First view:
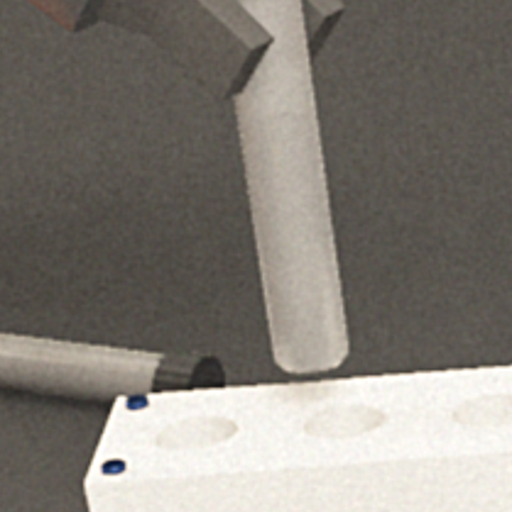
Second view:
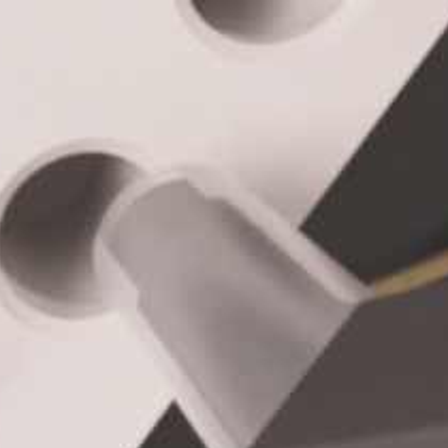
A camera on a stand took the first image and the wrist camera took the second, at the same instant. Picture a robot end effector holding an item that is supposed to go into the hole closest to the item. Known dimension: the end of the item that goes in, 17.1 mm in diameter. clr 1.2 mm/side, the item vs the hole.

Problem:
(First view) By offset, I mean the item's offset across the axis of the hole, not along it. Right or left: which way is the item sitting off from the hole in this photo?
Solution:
left
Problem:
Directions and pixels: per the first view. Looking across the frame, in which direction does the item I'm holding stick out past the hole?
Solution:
To the left.
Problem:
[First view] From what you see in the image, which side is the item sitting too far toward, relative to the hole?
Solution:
The left
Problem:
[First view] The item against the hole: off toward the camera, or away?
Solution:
away
